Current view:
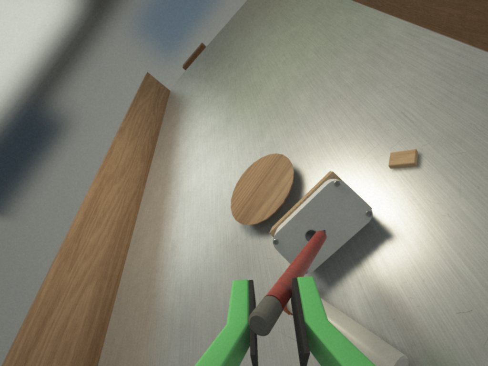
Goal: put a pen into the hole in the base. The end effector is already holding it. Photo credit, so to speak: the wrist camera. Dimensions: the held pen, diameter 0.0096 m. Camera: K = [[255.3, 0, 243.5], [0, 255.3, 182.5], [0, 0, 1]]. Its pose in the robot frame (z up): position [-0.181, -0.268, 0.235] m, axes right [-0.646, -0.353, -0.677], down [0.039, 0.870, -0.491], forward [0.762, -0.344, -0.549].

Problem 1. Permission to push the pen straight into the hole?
No. Tilt the pen's back end 14° right, pivoting on its leading end. Move the pen 11 mm left and 7 mm down in the image. Then push it straight in.
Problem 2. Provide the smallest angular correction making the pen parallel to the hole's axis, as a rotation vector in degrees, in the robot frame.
[0, -12, 8]
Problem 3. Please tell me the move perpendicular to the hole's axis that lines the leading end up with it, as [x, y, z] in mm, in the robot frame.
[9.7, 8.9, 2.5]
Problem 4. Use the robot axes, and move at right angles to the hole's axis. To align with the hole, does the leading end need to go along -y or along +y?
+y
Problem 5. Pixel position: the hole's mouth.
(311, 236)
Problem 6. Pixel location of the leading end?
(324, 230)
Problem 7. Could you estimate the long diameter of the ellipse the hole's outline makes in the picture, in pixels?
13
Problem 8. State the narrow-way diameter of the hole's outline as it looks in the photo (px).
12
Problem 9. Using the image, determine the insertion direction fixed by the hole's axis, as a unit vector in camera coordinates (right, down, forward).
[0.22, -0.06, 0.97]
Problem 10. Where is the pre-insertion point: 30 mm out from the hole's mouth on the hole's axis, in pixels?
(313, 246)
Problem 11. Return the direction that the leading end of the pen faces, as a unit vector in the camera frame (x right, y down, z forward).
[0.45, -0.08, 0.89]
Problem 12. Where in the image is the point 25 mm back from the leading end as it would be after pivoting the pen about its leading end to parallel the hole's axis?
(327, 237)
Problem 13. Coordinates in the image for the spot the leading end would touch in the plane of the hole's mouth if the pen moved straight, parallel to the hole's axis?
(324, 229)
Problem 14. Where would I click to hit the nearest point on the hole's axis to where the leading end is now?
(311, 237)
